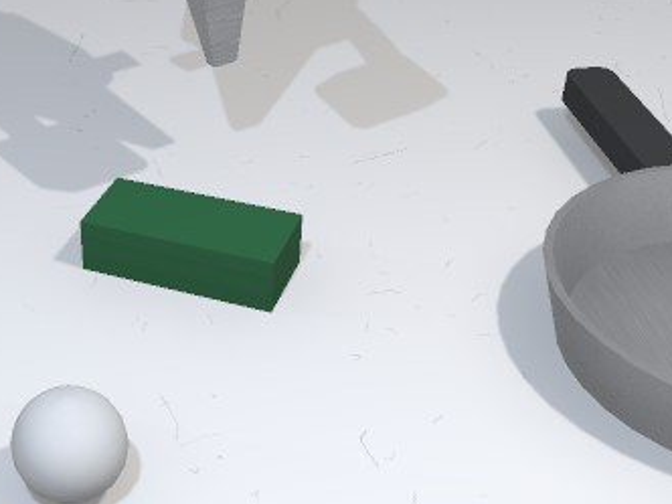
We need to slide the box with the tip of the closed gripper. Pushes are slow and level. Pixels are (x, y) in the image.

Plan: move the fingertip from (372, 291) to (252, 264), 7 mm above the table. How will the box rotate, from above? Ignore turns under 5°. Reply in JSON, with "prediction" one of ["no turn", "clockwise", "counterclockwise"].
{"prediction": "no turn"}
